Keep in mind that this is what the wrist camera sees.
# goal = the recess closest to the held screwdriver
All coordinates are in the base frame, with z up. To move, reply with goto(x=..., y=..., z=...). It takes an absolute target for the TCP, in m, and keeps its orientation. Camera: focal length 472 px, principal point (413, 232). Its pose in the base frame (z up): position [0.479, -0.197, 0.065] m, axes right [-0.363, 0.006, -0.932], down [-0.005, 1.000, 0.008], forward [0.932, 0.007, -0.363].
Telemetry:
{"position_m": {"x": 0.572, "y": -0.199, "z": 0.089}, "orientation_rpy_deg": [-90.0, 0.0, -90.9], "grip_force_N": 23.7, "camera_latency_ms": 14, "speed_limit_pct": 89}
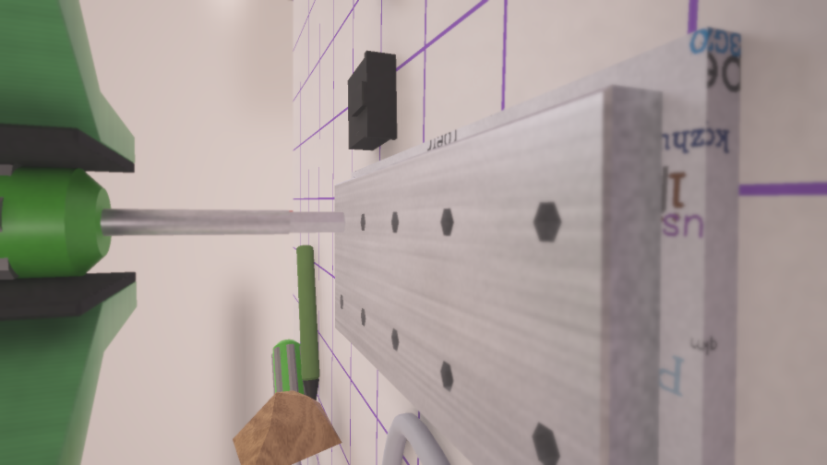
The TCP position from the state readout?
{"x": 0.572, "y": -0.199, "z": 0.089}

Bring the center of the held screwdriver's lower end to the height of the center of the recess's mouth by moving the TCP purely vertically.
goto(x=0.572, y=-0.199, z=0.079)

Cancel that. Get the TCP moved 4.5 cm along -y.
goto(x=0.572, y=-0.244, z=0.089)
